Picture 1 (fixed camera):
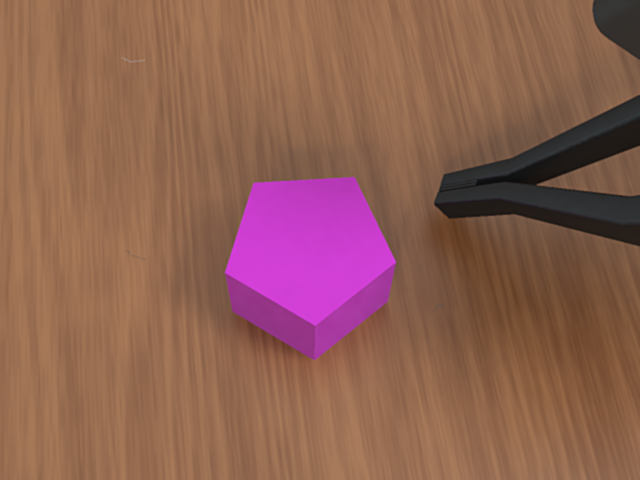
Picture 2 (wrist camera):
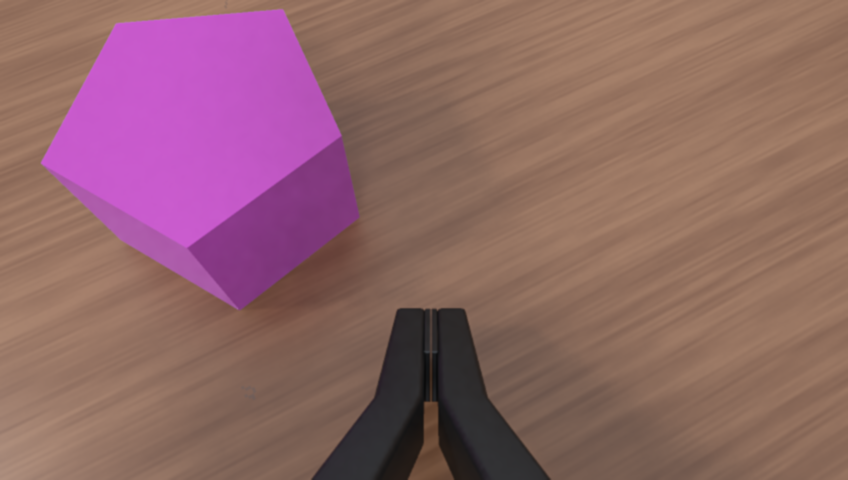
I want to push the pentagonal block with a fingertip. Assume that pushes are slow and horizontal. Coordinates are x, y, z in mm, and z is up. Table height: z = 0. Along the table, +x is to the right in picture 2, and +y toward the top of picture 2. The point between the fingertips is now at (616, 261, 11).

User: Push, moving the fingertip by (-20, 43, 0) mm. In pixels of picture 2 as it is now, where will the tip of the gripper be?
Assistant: (341, 143)

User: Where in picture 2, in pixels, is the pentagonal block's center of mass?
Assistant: (220, 157)

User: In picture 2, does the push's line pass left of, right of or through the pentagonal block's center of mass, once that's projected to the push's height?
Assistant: Right of it

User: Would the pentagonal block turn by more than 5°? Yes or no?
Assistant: Yes
